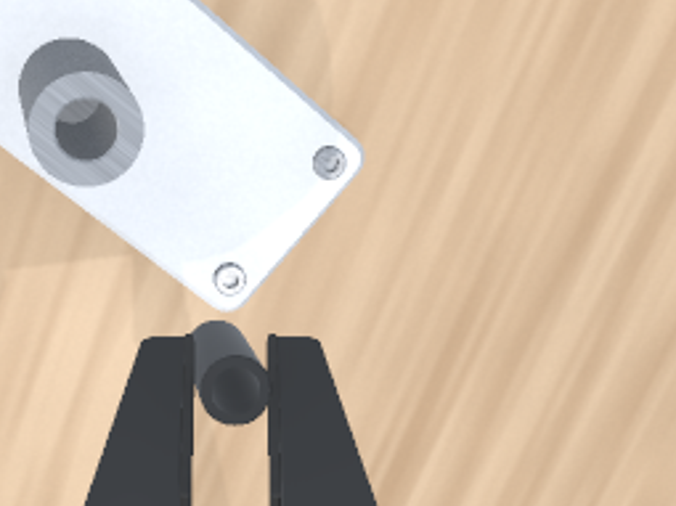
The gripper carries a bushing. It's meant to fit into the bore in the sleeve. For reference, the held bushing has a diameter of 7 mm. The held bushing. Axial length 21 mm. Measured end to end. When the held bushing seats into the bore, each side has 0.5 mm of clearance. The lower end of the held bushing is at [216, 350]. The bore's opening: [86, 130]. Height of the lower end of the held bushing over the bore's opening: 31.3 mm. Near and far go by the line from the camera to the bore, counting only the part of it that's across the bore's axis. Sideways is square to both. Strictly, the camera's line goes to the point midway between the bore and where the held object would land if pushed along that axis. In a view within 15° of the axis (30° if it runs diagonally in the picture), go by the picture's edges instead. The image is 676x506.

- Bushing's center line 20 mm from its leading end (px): [234, 388]
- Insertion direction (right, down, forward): [-0.20, -0.40, 0.90]
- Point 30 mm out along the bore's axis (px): [113, 194]
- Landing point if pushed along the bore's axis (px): [173, 262]
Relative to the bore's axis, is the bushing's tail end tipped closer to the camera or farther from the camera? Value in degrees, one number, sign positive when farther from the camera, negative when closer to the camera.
-13
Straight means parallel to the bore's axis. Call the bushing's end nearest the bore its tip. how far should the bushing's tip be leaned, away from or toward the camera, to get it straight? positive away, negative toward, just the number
-13°
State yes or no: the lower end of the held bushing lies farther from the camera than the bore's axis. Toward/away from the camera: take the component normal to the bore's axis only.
Yes
